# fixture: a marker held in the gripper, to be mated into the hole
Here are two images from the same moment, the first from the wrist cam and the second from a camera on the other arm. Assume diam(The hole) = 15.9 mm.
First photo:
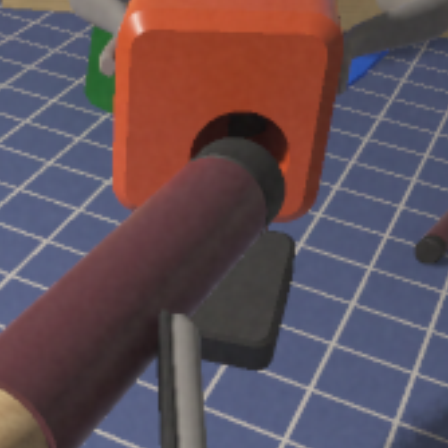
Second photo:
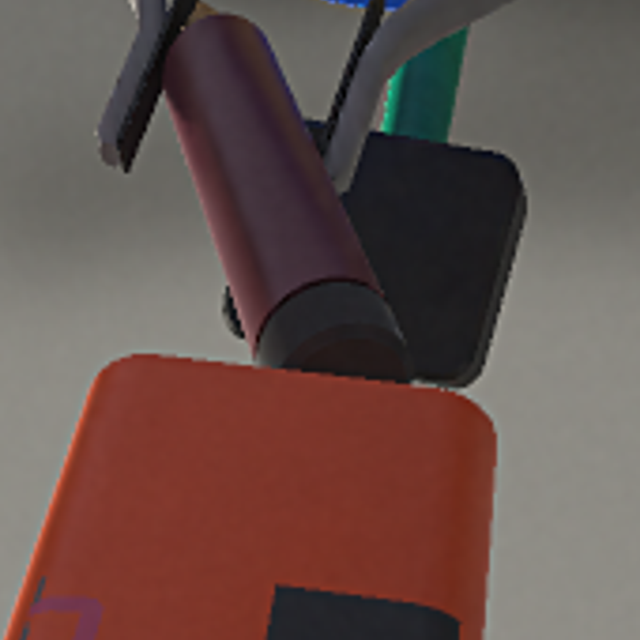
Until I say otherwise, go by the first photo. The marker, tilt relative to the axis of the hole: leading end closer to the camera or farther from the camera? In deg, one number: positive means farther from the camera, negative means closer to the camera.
3
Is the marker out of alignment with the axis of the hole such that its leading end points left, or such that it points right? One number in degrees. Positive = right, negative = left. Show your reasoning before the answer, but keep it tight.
Leading end at (239, 183)
50 mm back along its center line: (71, 356)
If it were straight, that would be at (228, 397)
The difference has a component of 159.8 px left
At about 9.29 px/mm, that's 159.8 / 9.29 = 17.2 mm
Its tail end leans asin(17.2 / 50) = 20° that way, so its leading end points right
So: 20
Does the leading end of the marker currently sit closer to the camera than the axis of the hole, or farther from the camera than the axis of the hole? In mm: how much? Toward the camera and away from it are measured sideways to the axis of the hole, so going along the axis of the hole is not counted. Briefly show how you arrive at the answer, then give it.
The first photo: leading end at (239, 183), hole at (238, 158)
The second photo: leading end at (344, 395), hole at (328, 479)
Let g be the gap along the axis, d the offset away from the first photo's camera, and s the offset to the right in the first photo
s ≈ 0.3 mm
In the first photo it looks 3.6 mm out along the axis: 0.42 g + 0.91 d = 3.6
In the second photo it looks 8.1 mm out along the axis: 0.65 g + 0.76 d - 0.02 s = 8.1
Solving: g = 17.0 mm, d = -3.9 mm
So: 3.9 mm closer
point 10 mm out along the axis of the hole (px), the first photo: (237, 185)
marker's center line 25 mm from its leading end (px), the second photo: (288, 254)
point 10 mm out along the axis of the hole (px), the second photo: (340, 407)
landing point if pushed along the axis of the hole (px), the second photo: (324, 513)
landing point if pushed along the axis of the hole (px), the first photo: (241, 135)
